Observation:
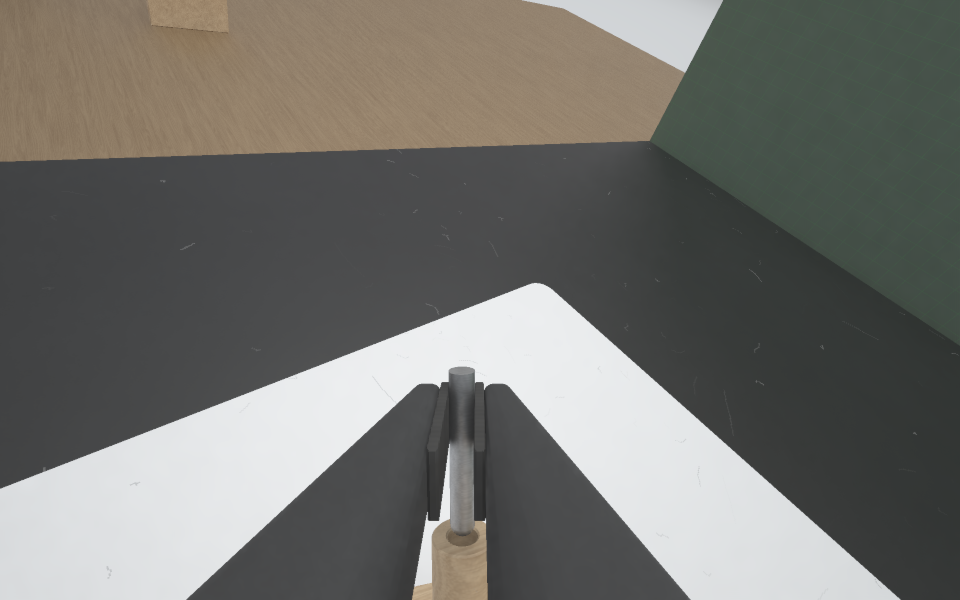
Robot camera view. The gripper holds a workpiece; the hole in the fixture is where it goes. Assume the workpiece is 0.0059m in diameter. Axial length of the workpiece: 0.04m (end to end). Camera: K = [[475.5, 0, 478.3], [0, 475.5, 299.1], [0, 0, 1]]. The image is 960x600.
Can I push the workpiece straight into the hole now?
Yes. It's lined up and straight, so guide it straight in.
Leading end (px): [462, 533]
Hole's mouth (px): [462, 534]
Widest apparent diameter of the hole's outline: 30 px
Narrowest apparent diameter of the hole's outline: 20 px
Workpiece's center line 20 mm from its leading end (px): [462, 454]
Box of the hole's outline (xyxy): [447, 525, 477, 545]
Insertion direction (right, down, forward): [0.00, 0.99, 0.17]
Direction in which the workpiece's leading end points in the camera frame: [0.00, 0.99, 0.17]
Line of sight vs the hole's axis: 54 degrees
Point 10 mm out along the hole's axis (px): [462, 495]
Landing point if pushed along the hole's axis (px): [462, 534]
